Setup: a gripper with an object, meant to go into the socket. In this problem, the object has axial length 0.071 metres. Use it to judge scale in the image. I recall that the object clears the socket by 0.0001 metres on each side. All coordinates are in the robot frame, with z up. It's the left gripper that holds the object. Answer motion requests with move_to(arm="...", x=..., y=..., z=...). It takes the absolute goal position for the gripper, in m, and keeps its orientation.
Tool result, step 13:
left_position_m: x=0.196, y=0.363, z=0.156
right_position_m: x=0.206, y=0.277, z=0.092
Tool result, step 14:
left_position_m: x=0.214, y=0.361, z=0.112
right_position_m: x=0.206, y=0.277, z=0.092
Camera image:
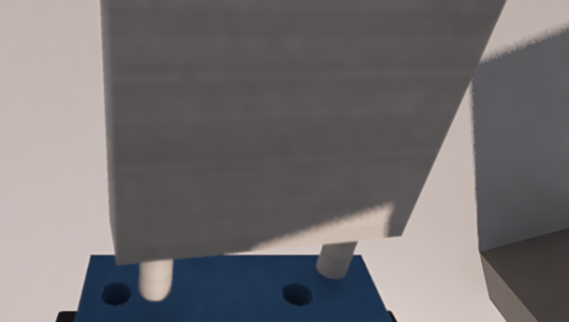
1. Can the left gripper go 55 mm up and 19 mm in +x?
move_to(arm="left", x=0.233, y=0.361, z=0.167)
